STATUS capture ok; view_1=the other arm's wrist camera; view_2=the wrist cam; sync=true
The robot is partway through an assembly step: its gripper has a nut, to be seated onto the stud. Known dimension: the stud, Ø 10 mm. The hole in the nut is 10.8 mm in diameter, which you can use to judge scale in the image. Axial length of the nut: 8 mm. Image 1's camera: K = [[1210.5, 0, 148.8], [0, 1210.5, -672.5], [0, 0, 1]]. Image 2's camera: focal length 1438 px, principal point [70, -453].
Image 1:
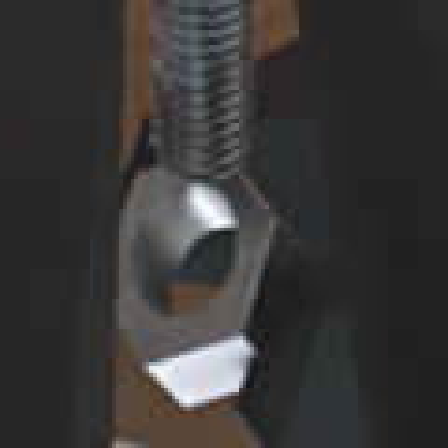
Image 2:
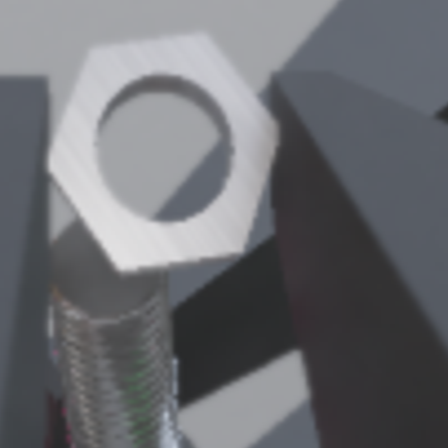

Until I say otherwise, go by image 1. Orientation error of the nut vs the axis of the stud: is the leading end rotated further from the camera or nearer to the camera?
nearer

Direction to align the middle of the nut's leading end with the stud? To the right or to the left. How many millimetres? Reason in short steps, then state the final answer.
Leading end at [184, 247], stud at [201, 142]
Gap along the axis ≈ 4.0 mm
Pushed straight on, it lands at [184, 211]
Its miss has a component of 16.2 px to the left
Scale that way ≈ 10.48 px/mm
Offset = 16.2 / 10.48 = 1.5 mm
So: 1.5 mm right

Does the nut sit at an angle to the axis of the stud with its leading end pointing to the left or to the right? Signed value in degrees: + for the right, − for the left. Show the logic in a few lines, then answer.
Leading end at [184, 247]
10 mm back along its center line: [228, 297]
If it were straight, that would be at [183, 334]
The difference has a component of 44.2 px to the right
At about 10.47 px/mm, that's 44.2 / 10.47 = 4.2 mm
Its back end leans asin(4.2 / 10) = 25° that way, so its leading end points to the left
So: -25

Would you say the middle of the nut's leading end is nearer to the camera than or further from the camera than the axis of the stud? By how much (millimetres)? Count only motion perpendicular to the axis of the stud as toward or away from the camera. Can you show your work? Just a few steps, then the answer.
Image 1: leading end at [184, 247], stud at [201, 142]
Image 2: leading end at [160, 161], stud at [105, 260]
Let g be the gap along the axis, d the offset away from image 1's camera, and s the offset to the right in image 1
s ≈ -1.5 mm
In image 1 it looks 8.2 mm out along the axis: 0.7 g - 0.71 d - 0.01 s = 8.2
In image 2 it looks 5.4 mm across the axis (right is positive): -0.83 d + 0.55 s = 5.4
Solving: g = 4.1 mm, d = -7.5 mm
So: 7.5 mm nearer
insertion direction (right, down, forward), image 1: [0.00, -0.98, -0.20]
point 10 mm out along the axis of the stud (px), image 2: [96, 180]
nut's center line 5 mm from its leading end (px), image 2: [162, 153]
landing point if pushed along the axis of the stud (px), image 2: [162, 193]

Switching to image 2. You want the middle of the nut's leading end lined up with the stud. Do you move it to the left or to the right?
left

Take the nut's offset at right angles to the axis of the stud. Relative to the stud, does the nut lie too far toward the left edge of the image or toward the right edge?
It lies too far toward the right edge.

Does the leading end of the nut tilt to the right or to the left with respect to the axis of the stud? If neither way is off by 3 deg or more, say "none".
none

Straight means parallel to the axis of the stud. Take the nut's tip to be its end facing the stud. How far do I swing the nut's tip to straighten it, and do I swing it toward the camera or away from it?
30°, toward the camera
